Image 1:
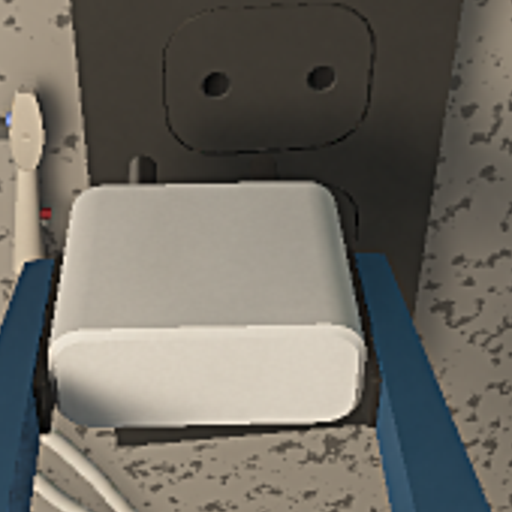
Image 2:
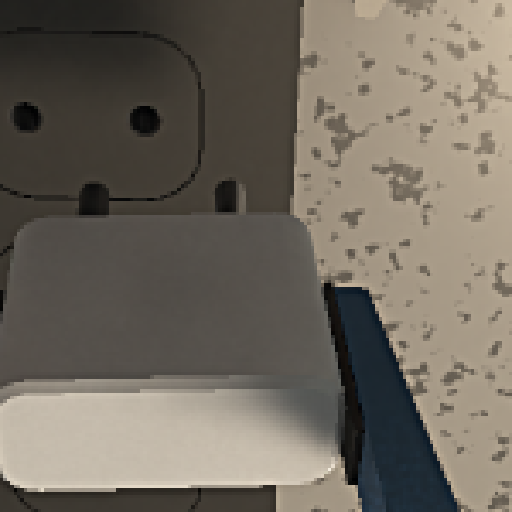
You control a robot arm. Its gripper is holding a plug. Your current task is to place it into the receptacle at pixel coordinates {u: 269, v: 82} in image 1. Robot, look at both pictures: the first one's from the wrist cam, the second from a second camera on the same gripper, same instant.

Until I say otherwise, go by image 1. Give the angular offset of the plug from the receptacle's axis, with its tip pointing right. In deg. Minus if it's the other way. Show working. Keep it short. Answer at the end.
Tip at [203, 164]
30 mm back along its center line: [205, 285]
If it were straight, that would be at [225, 291]
The difference has a component of 17.2 px left
At about 7.4 px/mm, that's 17.2 / 7.4 = 2.3 mm
Its tail end leans asin(2.3 / 30) = 4° that way, so its tip points right
So: 4
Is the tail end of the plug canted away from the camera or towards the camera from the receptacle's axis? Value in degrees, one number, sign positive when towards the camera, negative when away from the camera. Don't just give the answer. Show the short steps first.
Tip at [203, 164]
30 mm back along its center line: [205, 285]
If it were straight, that would be at [225, 291]
The difference has a component of 9.6 px towards the camera
At about 5.48 px/mm, that's 9.6 / 5.48 = 1.8 mm
Its tail end leans asin(1.8 / 30) = 3° that way, so its tip points away from the camera
So: 3
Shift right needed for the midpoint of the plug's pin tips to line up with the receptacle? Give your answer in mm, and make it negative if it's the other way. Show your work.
Tip at [203, 164], receptacle at [269, 82]
Gap along the axis ≈ 22.8 mm
Pushed straight in, it lands at [190, 90]
Its miss has a component of 78.7 px left
Scale that way ≈ 5.63 px/mm
Offset = 78.7 / 5.63 = 14.0 mm
So: 14.0
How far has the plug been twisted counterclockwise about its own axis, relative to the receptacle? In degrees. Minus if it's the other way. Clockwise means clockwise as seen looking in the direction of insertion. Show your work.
Across its tip, its midline runs from [130, 165] to [275, 162]
Matched to the receptacle, that would run from [130, 165] to [275, 162]
So it's rolled about 0°
So: 0
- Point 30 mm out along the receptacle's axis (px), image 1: [298, 181]
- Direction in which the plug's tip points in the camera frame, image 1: [-0.02, -0.57, 0.82]
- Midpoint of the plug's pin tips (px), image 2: [162, 192]
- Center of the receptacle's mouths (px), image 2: [84, 119]
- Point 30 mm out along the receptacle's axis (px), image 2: [54, 219]
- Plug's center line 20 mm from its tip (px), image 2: [163, 278]
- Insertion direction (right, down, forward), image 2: [0.07, -0.54, 0.84]
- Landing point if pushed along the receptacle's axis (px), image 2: [173, 118]
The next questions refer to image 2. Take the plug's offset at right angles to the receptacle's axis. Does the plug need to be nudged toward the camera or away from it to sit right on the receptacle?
Away from it
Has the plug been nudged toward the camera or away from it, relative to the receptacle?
Toward it
